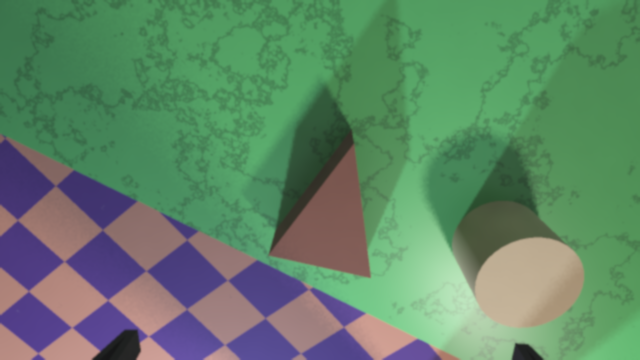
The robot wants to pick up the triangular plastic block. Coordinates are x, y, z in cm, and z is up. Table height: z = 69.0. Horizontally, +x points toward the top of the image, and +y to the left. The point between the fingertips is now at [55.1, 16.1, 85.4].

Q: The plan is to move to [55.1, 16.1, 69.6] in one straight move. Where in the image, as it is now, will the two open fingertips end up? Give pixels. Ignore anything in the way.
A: [246, 163] and [412, 168]

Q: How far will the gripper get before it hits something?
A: All the way

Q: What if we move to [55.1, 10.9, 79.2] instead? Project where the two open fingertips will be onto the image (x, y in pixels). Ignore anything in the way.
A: [327, 237] and [581, 245]

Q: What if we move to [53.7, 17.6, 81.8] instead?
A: [145, 299] and [425, 309]

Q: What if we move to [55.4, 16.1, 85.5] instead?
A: [135, 332] and [516, 346]

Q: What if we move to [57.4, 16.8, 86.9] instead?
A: [63, 306] and [524, 322]

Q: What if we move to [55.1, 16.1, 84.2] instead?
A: [155, 313] and [497, 325]
